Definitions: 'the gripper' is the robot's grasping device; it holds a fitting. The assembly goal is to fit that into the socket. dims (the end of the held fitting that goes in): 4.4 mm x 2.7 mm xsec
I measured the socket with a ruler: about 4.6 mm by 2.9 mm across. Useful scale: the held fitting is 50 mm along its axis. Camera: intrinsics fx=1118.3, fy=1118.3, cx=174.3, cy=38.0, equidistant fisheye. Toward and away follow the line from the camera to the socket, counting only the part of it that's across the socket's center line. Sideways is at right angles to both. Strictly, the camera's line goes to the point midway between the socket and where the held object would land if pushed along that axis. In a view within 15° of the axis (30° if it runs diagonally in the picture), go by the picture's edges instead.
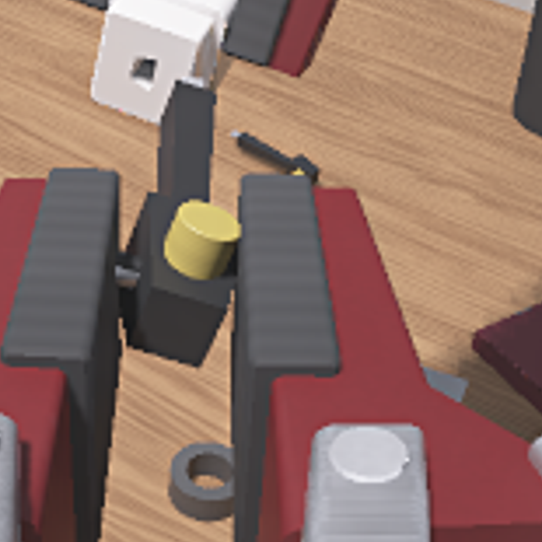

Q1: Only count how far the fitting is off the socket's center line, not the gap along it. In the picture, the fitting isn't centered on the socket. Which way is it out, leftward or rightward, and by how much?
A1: Rightward, 6.0 mm
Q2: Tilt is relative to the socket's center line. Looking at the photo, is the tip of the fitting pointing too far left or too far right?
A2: It's pointing too far left.
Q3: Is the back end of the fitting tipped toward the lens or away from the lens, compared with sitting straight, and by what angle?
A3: Toward the lens, 13°
